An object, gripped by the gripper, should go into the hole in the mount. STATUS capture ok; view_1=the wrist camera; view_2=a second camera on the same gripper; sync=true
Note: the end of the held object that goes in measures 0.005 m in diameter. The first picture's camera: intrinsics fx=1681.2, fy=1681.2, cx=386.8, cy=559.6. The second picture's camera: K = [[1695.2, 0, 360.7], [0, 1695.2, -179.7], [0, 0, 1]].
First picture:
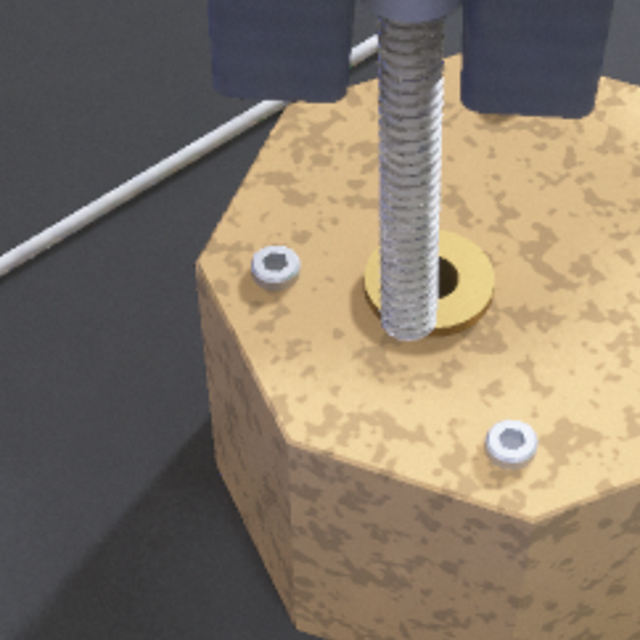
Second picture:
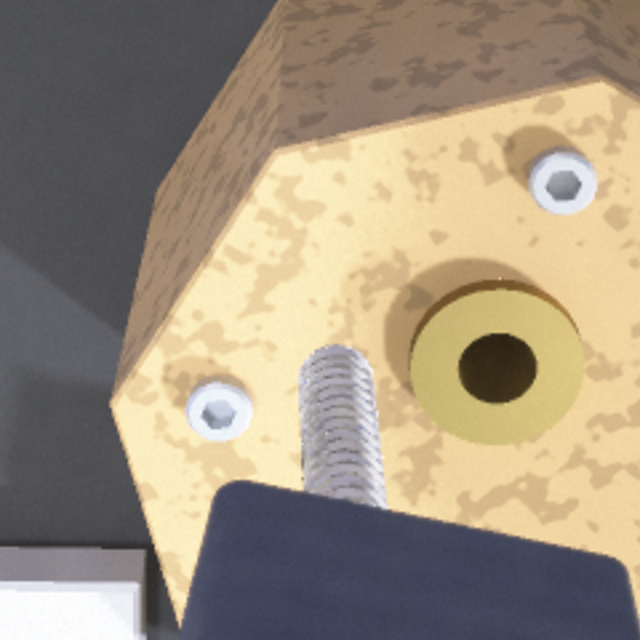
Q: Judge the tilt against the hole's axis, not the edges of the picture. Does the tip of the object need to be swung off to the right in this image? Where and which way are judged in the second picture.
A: Yes.
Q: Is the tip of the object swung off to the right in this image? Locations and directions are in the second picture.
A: No.
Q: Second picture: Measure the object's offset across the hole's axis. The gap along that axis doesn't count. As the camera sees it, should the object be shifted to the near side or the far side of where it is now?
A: the far side
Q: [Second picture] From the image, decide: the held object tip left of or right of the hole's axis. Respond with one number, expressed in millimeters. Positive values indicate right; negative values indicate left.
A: -11
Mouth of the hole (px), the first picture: (429, 277)
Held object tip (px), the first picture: (408, 321)
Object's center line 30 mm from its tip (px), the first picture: (411, 41)
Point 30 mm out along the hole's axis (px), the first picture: (446, 25)
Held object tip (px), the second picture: (335, 376)
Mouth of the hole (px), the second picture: (497, 368)
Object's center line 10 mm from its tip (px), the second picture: (342, 466)
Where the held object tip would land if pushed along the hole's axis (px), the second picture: (335, 311)
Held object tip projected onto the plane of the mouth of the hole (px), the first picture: (405, 378)
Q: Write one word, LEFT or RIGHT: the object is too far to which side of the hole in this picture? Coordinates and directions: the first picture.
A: LEFT
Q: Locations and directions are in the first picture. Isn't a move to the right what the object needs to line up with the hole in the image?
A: Yes
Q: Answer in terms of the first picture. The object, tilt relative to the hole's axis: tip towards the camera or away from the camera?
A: Towards
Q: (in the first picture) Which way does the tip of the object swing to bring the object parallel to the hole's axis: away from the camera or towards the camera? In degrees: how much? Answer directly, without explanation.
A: Away, 2°
